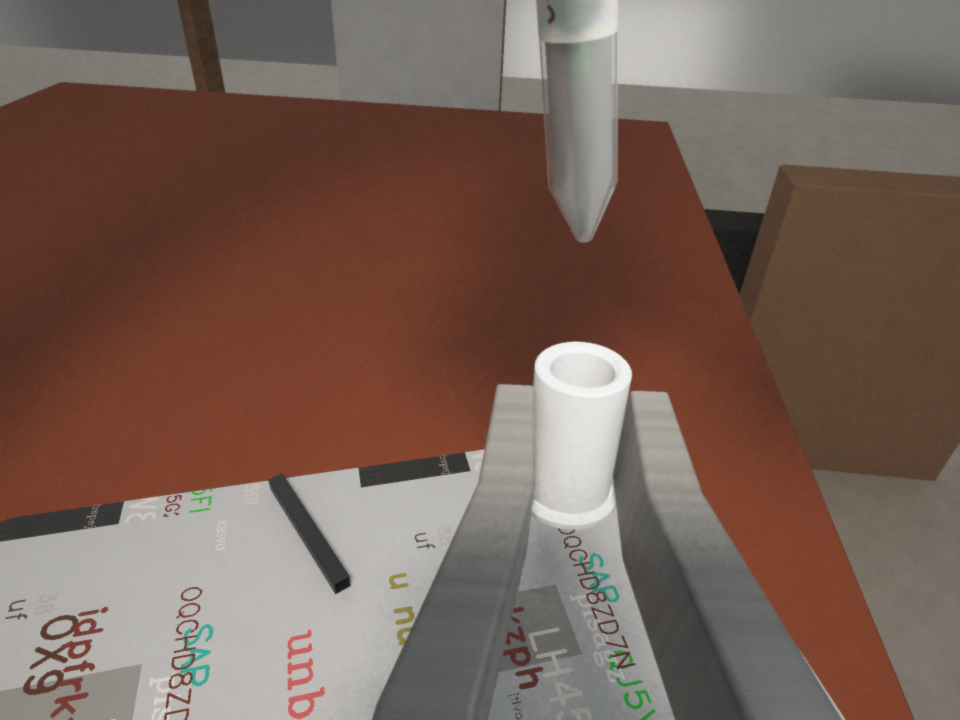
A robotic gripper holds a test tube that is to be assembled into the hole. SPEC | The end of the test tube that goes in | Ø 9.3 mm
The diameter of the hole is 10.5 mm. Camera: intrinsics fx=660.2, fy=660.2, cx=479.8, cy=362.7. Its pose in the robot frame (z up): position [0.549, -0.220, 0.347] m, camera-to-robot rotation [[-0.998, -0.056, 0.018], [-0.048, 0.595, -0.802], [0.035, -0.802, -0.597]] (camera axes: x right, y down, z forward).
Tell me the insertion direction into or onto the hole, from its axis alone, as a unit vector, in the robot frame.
[-0.01, 0.05, -1.00]
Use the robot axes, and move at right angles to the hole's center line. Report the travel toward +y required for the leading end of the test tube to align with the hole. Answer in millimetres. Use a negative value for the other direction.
+1.5
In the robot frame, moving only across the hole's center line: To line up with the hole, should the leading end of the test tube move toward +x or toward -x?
-x
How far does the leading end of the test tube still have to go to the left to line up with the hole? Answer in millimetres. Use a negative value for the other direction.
-2.3
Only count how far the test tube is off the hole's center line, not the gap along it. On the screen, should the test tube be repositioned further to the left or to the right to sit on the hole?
It should be repositioned further to the right.
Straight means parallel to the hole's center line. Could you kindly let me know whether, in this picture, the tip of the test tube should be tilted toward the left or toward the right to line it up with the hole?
The tip should be tilted toward the left.
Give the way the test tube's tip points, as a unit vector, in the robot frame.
[-0.16, -0.02, -0.99]
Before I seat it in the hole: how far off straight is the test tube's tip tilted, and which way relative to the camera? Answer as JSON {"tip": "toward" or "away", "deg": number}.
{"tip": "away", "deg": 5}
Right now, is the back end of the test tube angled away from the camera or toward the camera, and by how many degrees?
Toward the camera, 5 degrees
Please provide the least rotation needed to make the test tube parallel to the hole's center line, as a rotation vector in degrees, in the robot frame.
[4, -8, 0]
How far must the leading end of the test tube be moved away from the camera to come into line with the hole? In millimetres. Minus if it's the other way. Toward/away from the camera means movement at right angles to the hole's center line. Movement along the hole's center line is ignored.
-1.2
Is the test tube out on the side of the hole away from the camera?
Yes
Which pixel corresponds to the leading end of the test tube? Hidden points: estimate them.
(584, 238)
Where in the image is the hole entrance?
(583, 366)
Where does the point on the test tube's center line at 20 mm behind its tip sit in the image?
(579, 95)
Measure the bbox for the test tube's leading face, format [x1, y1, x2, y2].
[576, 234, 592, 242]
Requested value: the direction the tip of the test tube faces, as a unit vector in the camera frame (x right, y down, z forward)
[0.12, 0.79, 0.60]
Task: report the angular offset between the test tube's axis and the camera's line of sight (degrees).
63
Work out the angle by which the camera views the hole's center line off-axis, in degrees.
57
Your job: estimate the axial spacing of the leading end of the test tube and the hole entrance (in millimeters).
21.1
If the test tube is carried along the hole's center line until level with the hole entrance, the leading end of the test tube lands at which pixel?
(569, 360)
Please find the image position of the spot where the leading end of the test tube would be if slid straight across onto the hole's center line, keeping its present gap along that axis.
(600, 243)
